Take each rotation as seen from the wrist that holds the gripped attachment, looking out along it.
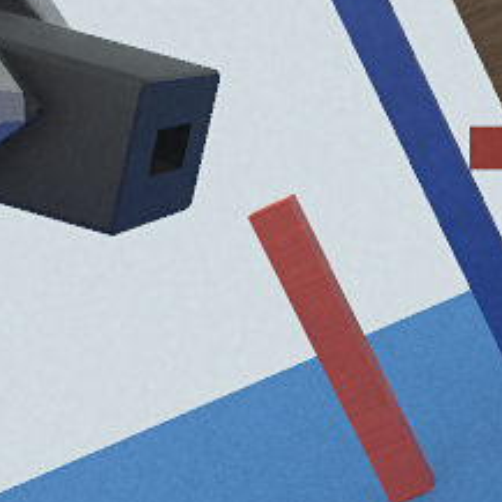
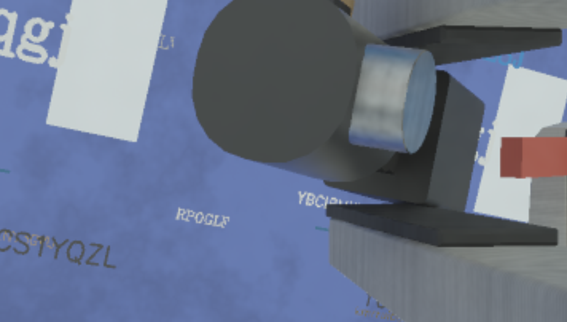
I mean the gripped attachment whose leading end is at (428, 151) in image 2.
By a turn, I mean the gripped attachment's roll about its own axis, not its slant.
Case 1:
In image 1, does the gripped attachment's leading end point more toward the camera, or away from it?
Toward
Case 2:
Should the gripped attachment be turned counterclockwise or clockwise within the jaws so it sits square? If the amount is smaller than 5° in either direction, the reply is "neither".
Counterclockwise
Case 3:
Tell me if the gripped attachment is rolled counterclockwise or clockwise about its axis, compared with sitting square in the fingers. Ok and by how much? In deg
Clockwise, 8°
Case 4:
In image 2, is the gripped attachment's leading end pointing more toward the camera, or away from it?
Away
